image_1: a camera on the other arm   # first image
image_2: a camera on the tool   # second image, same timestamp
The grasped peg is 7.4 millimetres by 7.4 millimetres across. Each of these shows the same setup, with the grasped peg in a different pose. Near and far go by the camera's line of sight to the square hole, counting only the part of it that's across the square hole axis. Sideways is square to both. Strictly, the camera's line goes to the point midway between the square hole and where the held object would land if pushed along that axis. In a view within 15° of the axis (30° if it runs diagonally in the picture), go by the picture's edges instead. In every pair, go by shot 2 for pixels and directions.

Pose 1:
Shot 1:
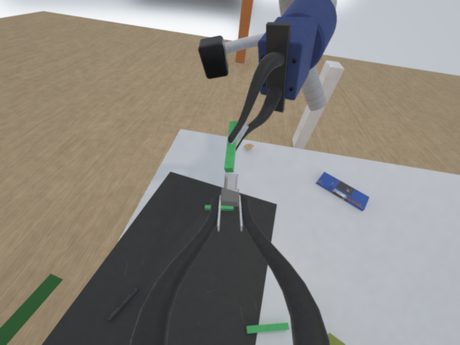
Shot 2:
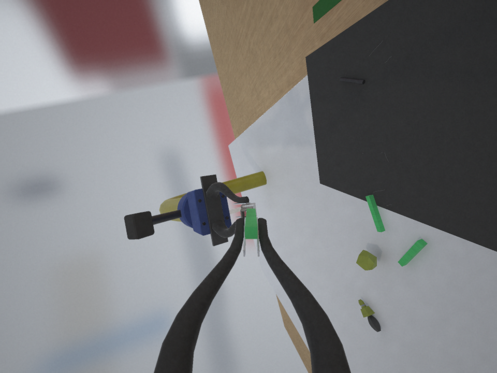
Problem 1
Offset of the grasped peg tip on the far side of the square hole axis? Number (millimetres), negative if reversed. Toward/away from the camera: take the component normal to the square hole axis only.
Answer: -6.2
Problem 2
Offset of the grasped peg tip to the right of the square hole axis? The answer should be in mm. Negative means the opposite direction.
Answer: 2.5
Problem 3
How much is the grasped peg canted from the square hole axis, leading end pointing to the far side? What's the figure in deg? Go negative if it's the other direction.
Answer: 4
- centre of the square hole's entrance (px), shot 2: (246, 215)
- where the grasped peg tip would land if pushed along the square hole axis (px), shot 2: (252, 210)

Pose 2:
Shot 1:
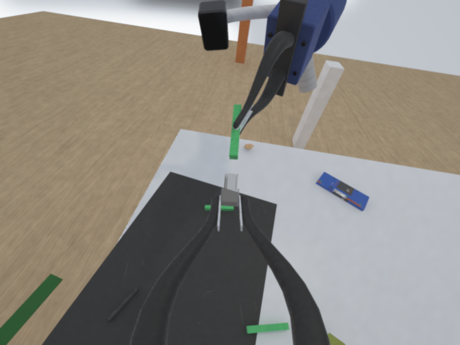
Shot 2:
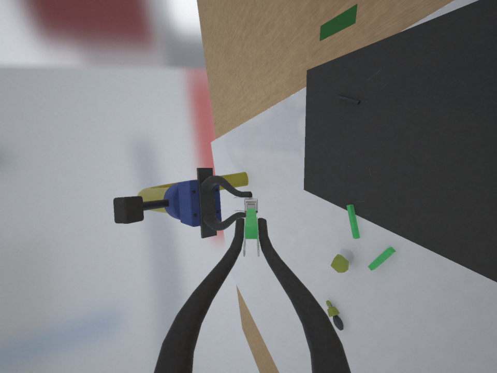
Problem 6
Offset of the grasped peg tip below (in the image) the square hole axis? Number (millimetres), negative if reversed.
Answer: 0.0
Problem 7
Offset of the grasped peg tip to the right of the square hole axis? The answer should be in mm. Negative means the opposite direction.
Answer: 0.0
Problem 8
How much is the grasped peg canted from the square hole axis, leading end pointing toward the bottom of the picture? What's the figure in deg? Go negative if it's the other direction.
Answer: 0
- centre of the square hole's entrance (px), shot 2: (251, 208)
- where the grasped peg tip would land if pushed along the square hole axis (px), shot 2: (251, 208)

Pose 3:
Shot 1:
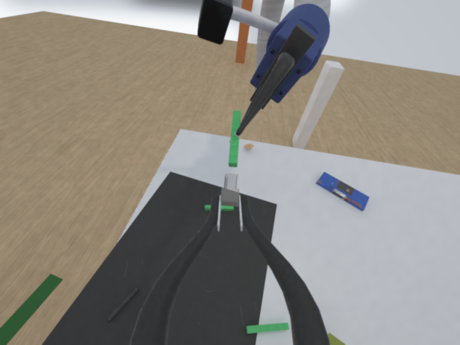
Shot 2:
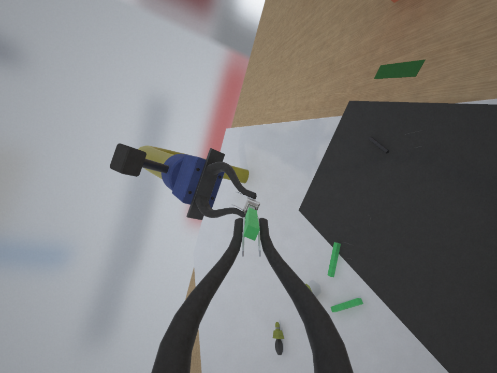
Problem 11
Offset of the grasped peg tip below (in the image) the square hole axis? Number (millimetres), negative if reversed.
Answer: 0.0
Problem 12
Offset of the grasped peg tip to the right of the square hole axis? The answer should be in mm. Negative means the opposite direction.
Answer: 0.1
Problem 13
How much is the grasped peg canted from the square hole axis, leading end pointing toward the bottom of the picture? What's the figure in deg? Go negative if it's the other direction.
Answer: 0
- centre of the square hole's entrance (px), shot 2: (251, 210)
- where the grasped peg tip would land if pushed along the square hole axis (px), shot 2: (251, 210)

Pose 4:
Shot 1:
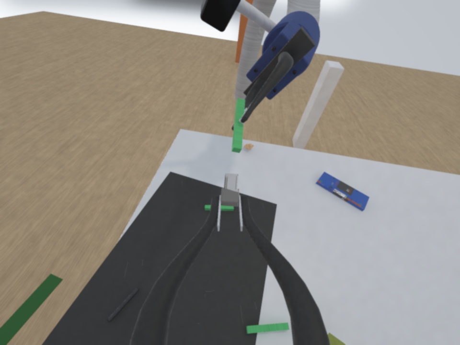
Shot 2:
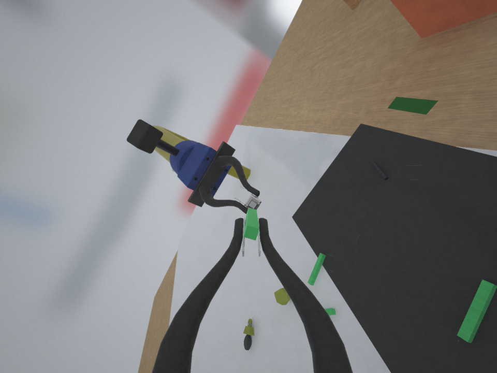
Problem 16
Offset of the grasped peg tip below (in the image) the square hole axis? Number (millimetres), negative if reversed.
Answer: 1.6
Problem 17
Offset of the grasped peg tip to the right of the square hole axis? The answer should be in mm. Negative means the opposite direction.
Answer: -1.6
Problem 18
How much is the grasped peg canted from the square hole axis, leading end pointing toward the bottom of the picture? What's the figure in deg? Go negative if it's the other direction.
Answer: 0
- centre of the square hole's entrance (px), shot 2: (252, 205)
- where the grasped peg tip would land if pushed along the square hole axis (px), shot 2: (251, 207)

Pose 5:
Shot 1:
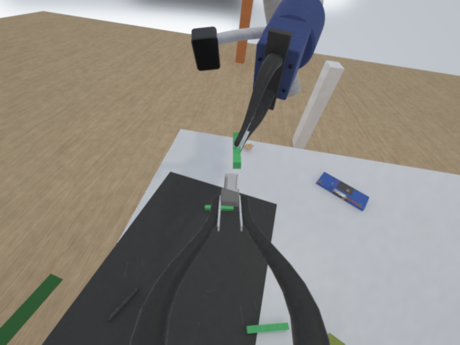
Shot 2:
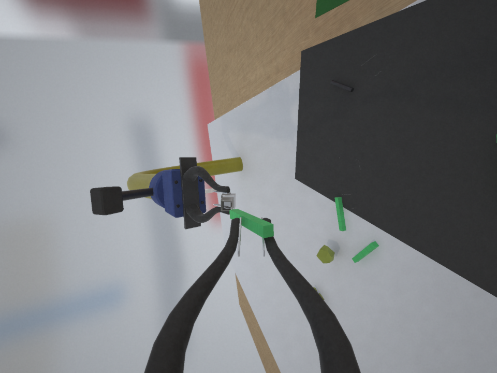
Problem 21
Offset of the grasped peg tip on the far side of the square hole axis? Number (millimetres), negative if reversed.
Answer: 0.2
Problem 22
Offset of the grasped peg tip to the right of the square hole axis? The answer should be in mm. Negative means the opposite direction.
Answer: 8.4
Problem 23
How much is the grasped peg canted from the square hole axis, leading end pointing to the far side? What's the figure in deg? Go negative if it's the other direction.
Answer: 15
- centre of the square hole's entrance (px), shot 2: (226, 205)
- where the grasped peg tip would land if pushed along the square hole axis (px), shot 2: (235, 209)

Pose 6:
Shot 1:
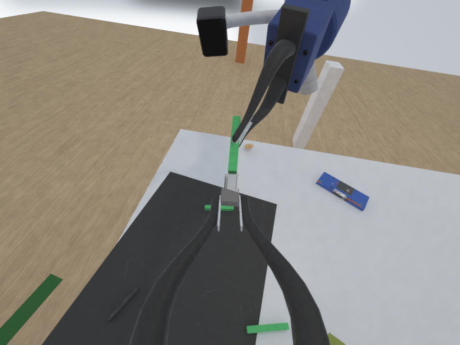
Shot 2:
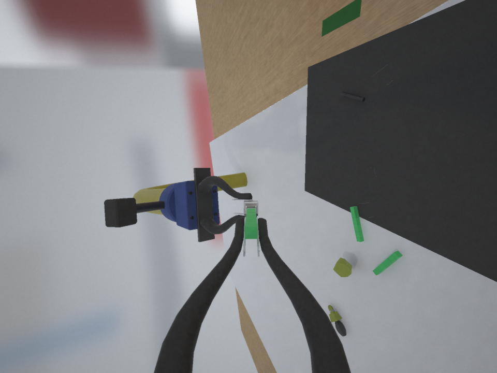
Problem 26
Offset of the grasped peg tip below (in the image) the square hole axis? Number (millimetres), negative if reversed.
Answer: 0.1
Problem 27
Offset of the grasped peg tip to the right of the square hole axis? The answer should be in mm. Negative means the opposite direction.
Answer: 0.0
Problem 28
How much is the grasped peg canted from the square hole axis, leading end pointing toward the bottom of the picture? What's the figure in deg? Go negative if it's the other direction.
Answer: 0
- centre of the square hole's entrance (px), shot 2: (251, 211)
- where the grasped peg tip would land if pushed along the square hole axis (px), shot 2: (251, 212)
